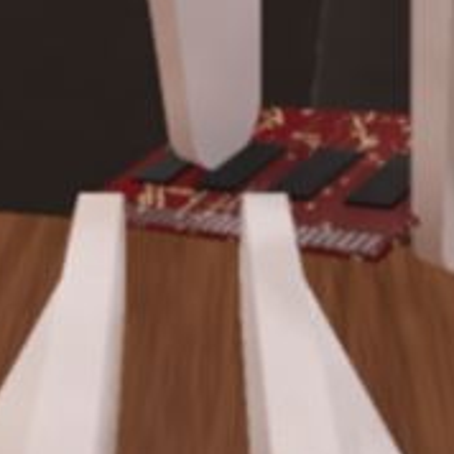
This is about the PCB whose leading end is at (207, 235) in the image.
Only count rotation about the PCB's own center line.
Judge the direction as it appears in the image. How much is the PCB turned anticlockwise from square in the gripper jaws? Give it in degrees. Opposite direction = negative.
+17

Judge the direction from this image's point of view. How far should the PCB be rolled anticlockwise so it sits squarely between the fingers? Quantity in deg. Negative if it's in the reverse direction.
-17

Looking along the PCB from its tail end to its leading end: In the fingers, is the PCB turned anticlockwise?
No
